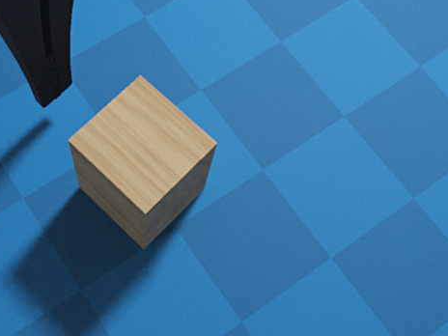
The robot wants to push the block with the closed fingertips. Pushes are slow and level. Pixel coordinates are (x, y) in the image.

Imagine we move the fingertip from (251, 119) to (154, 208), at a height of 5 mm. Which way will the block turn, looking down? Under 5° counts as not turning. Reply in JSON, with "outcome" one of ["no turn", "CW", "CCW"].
{"outcome": "CW"}
